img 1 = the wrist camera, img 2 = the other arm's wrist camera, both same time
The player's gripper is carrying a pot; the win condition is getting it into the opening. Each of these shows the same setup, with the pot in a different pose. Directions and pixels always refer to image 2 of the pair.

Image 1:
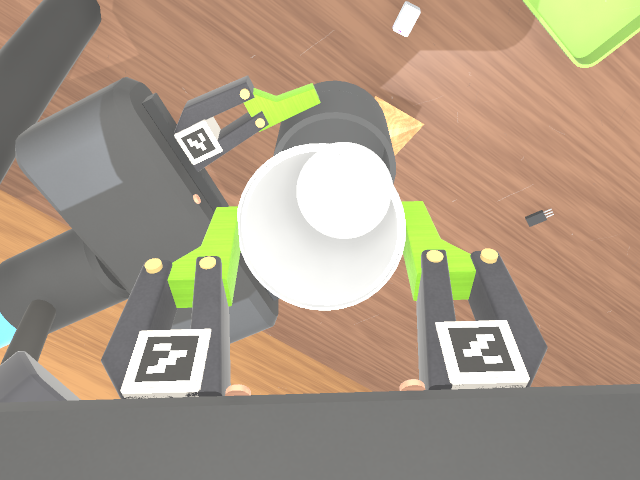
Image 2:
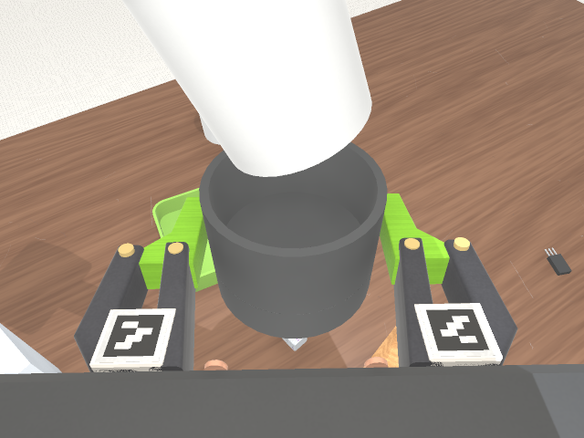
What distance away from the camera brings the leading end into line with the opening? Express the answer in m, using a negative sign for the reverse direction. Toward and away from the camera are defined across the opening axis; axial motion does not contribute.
-0.004

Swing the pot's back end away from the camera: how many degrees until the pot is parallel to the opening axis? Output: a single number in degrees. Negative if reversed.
-1
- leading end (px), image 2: (297, 123)
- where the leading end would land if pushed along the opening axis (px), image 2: (297, 175)
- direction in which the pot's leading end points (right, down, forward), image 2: [0.37, 0.65, 0.66]

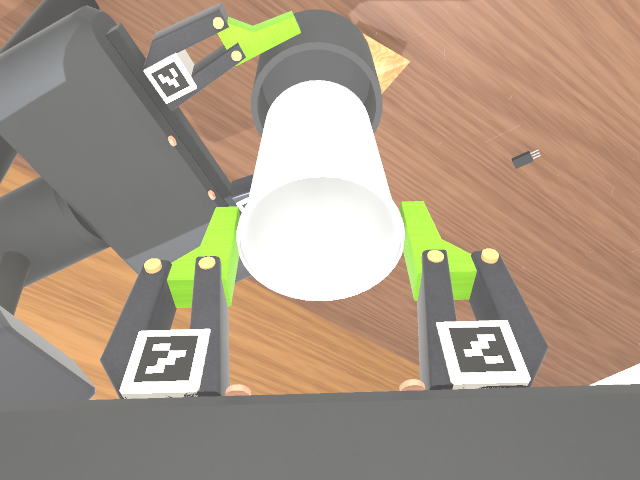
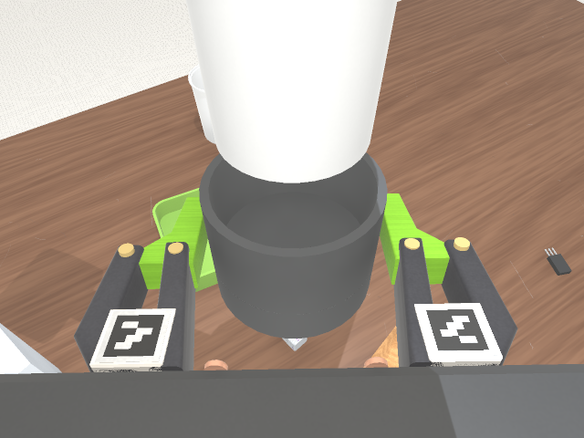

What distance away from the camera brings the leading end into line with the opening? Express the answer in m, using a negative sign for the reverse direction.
0.000

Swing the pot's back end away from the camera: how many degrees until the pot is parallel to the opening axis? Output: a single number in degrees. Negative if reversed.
0
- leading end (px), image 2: (292, 131)
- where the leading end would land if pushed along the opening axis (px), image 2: (293, 183)
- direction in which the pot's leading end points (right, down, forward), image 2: [0.01, 0.69, 0.73]

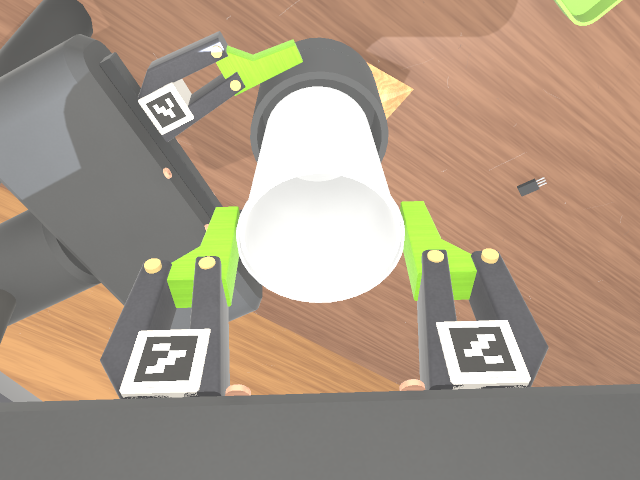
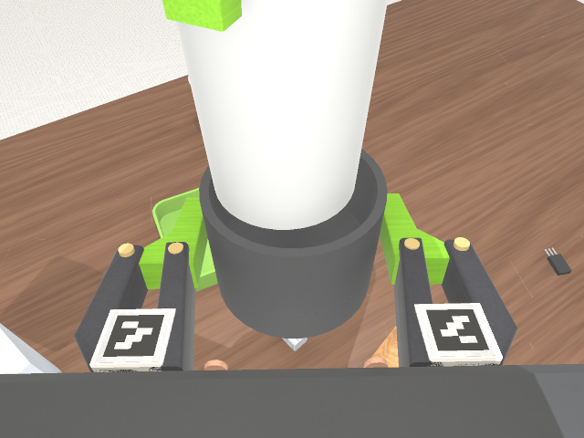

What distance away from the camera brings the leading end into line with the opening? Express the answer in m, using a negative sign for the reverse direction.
0.000

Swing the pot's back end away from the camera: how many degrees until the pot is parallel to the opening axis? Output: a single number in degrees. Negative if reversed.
0
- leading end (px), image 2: (284, 177)
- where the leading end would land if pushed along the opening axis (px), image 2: (284, 183)
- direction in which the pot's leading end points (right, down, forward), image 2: [0.01, 0.69, 0.73]

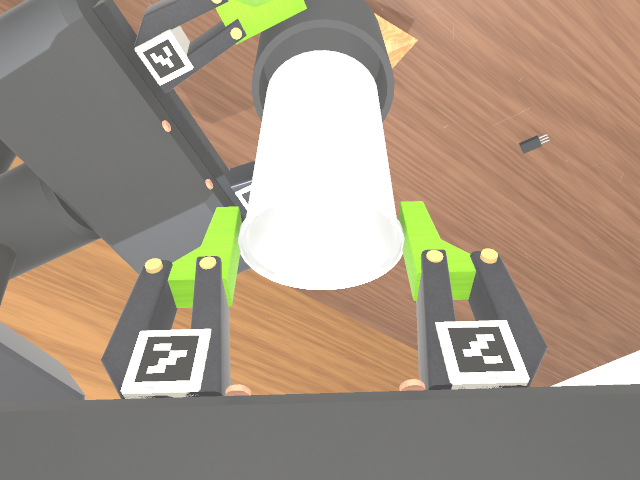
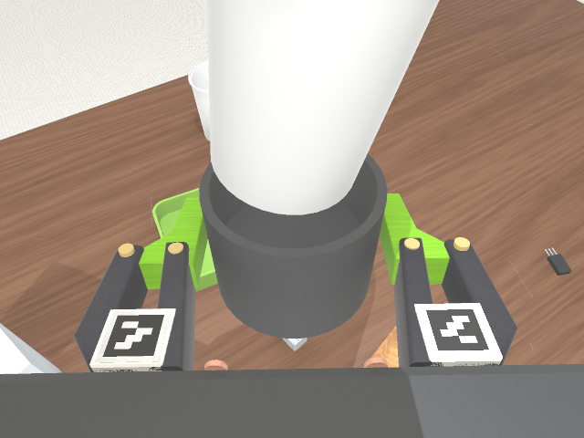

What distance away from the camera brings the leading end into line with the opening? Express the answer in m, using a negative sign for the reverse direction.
0.000

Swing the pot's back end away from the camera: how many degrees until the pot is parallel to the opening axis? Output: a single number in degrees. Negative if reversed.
6
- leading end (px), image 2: (284, 157)
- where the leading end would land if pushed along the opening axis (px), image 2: (285, 182)
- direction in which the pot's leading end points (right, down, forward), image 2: [-0.16, 0.60, 0.78]
